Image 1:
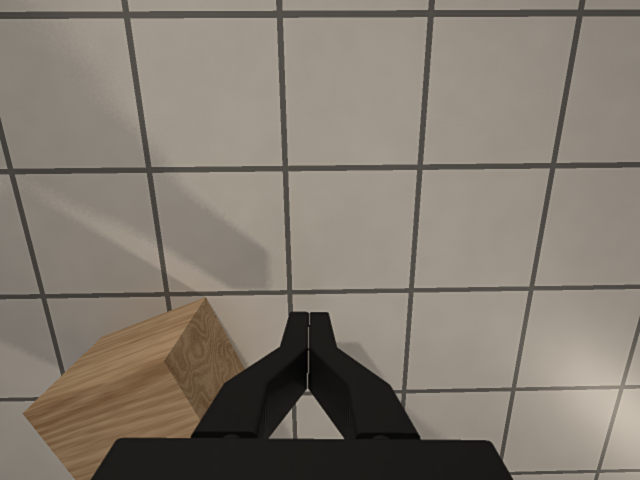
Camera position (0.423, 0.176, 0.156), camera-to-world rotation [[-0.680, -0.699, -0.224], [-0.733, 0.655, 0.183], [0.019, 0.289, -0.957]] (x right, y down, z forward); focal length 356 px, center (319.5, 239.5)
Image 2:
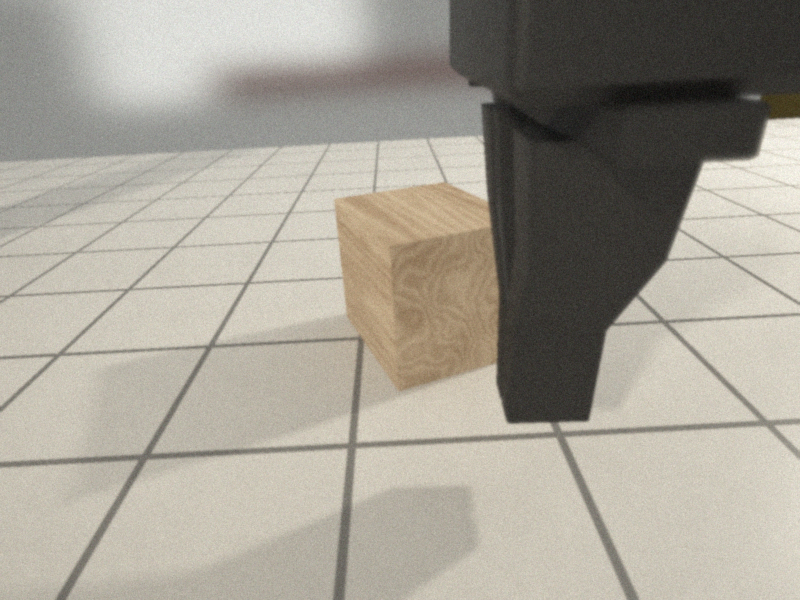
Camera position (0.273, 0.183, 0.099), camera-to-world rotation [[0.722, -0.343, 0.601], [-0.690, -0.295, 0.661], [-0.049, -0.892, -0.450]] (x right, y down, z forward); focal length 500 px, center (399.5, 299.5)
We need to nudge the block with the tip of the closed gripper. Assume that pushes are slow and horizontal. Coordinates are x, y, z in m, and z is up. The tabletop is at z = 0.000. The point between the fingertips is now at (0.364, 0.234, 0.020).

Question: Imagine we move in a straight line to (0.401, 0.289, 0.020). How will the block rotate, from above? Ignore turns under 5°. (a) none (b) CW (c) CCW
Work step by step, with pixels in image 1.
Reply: The push goes from (308, 331) to (158, 354).
In image 1, it goes mostly left.
The center of mass is at (154, 389). Projected to the push's height, it's at (159, 381).
The push's line passes above the center of mass.
Pushing left, above the center of mass, turns it counterclockwise.
Answer: c

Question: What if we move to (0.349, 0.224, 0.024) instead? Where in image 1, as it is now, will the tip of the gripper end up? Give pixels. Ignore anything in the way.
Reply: (348, 344)

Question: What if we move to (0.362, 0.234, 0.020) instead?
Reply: (312, 334)
